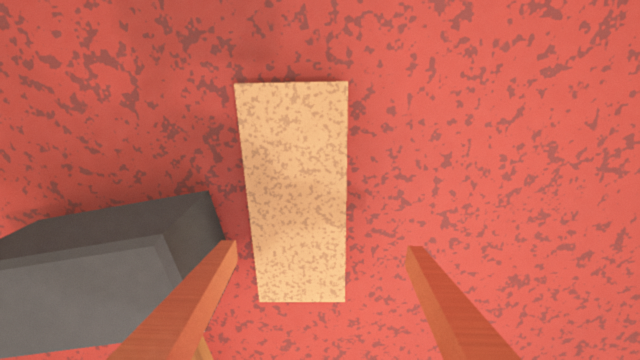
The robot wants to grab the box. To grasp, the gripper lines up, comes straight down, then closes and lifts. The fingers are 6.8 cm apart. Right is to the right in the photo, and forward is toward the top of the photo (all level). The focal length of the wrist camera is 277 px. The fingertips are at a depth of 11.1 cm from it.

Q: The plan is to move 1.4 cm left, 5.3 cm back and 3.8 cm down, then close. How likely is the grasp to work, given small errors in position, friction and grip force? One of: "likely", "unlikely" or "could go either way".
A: could go either way

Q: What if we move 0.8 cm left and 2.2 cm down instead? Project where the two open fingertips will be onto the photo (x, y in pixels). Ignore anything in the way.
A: (234, 223) and (377, 227)

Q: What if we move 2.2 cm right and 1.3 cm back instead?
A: (292, 278) and (456, 283)

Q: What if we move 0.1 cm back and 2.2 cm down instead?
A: (250, 226) and (393, 230)

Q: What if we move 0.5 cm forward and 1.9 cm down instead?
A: (248, 217) and (395, 221)
